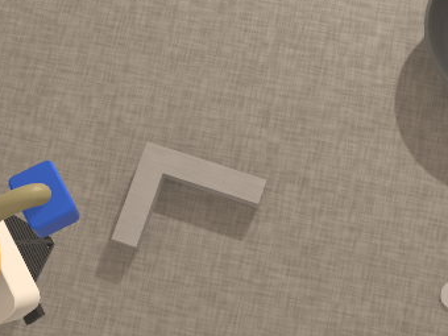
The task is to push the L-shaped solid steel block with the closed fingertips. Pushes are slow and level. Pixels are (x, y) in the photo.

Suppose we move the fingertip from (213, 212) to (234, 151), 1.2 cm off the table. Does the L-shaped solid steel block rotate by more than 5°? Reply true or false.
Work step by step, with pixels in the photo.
In the photo, it goes mostly up.
The center of mass is at (178, 187).
The push's line passes right of the center of mass.
Pushing up, right of the center of mass, turns it counterclockwise.
Answer: true
